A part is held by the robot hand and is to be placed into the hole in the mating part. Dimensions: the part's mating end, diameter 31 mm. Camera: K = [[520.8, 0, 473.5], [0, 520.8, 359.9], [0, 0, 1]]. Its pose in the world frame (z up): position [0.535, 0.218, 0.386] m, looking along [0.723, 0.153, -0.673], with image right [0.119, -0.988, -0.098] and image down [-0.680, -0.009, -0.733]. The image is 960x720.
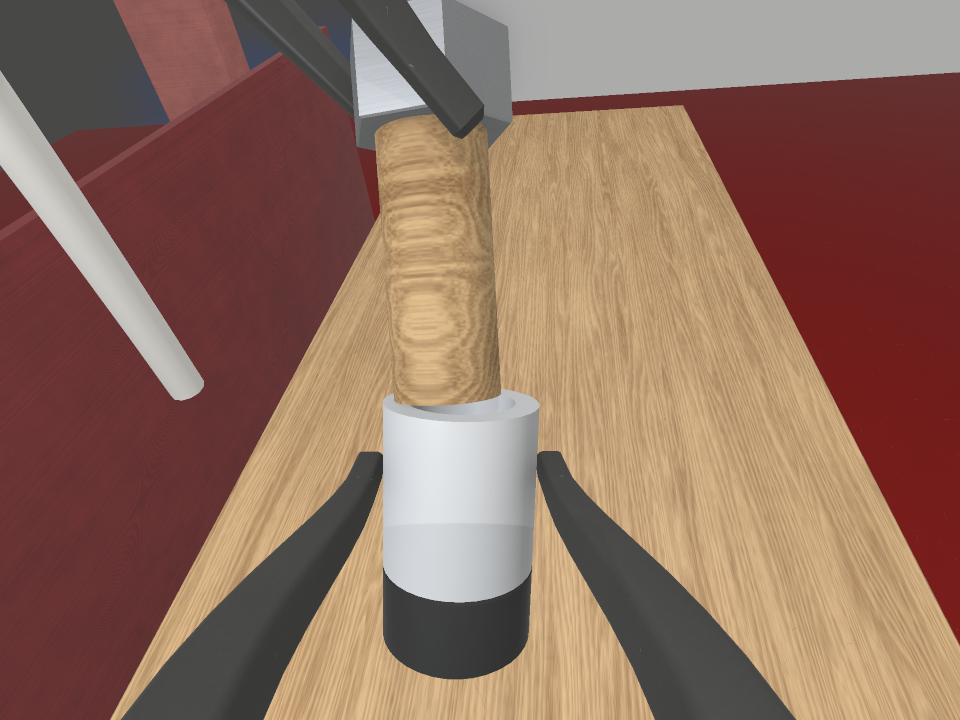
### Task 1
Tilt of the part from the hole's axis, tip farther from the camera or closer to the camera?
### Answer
Closer
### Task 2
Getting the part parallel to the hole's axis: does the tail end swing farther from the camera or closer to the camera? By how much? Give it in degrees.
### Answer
Closer, 4°
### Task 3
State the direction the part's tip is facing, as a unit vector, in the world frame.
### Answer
[-0.60, -0.05, -0.80]
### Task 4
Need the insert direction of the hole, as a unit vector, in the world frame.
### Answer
[-0.56, 0.04, -0.82]
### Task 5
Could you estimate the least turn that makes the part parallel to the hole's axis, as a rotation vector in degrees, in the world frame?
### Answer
[4, -3, -3]
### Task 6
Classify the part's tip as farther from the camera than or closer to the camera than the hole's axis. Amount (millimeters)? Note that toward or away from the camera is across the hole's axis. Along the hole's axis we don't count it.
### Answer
Closer, 1.1 mm
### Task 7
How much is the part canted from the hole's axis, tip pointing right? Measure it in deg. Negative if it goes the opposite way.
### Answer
5
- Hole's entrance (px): (461, 401)
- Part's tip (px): (447, 395)
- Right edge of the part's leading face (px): (500, 392)
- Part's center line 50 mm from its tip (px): (436, 219)
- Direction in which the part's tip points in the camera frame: [0.06, 0.99, 0.10]
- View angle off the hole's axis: 77°
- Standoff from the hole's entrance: 1.7 mm
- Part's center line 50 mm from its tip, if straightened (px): (451, 218)
